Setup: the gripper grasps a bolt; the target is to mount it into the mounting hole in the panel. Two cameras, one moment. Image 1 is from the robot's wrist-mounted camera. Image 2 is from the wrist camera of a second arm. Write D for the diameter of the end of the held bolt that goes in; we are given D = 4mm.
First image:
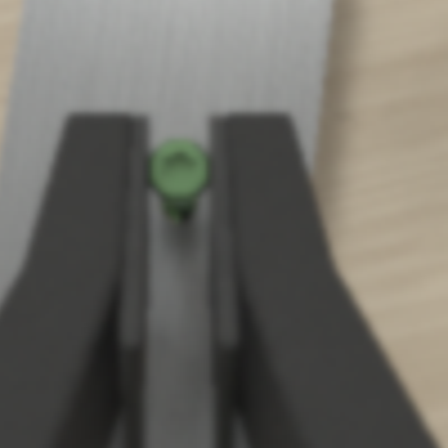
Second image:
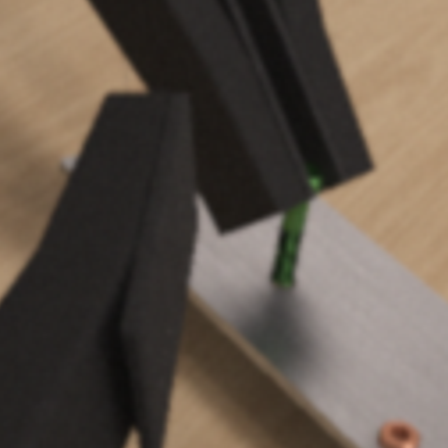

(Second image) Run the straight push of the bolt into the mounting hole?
Yes. It's lined up and straight, so slide it straight in.
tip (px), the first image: x=179, y=205
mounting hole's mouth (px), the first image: x=178, y=202
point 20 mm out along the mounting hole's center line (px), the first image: x=178, y=167
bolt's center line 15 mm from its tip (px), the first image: x=179, y=179
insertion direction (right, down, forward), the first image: [0.00, 0.16, 0.99]
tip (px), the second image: x=281, y=278
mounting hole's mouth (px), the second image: x=283, y=280
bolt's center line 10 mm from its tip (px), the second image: x=292, y=228
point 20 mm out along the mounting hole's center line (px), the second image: x=304, y=176
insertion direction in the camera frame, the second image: [-0.20, 0.82, 0.54]
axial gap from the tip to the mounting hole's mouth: 0 mm
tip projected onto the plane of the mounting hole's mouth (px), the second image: x=281, y=279
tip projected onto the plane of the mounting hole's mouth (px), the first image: x=179, y=205
